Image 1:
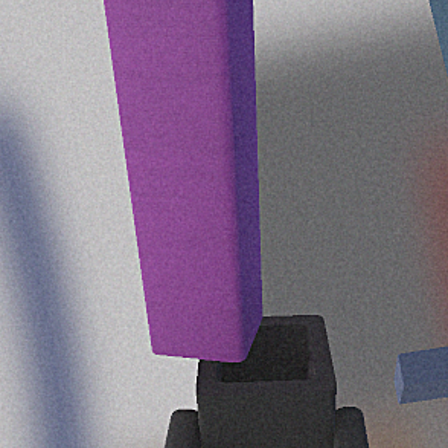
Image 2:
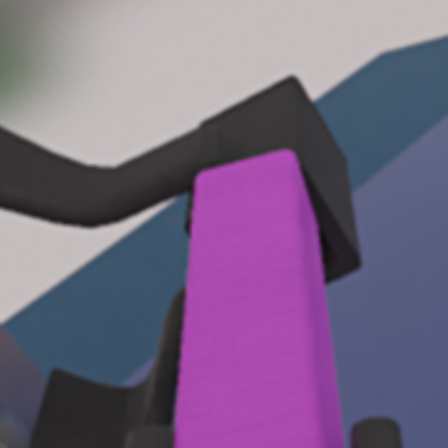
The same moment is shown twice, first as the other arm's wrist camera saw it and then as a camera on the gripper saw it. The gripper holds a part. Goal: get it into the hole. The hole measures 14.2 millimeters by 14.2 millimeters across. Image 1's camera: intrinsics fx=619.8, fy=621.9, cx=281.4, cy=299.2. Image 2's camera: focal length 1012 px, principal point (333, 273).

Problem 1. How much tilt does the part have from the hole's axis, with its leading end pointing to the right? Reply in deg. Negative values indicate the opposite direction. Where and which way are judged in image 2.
-1.2
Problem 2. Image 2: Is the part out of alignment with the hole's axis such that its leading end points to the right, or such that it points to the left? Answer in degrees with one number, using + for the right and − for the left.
-1.2
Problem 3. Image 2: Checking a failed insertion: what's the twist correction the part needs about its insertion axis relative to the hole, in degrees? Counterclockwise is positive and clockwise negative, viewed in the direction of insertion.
13.3°
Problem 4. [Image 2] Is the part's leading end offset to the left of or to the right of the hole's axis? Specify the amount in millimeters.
Left, 2 mm
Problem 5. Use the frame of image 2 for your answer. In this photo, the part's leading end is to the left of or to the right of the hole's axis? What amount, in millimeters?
Left, 2 mm
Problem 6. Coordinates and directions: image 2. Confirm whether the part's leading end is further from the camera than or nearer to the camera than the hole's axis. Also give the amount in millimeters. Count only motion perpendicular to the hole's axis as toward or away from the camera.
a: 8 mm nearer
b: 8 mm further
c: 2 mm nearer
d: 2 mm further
a
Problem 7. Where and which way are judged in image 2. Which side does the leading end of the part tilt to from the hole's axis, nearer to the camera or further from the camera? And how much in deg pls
Further, 0.7°
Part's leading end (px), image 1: (209, 332)
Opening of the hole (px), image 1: (264, 351)
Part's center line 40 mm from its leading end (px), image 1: (186, 44)
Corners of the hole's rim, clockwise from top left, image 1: (219, 327), (308, 323), (316, 379), (215, 383)
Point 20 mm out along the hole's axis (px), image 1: (261, 228)
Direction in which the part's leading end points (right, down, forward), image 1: [0.01, 0.87, 0.50]
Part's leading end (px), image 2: (257, 205)
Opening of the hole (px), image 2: (274, 245)
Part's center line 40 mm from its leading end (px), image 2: (262, 387)
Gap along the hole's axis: 3 mm
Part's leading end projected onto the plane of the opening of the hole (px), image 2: (257, 196)
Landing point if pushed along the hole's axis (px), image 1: (210, 346)
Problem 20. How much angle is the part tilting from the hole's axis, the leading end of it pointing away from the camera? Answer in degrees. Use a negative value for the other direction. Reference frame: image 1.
-1.3
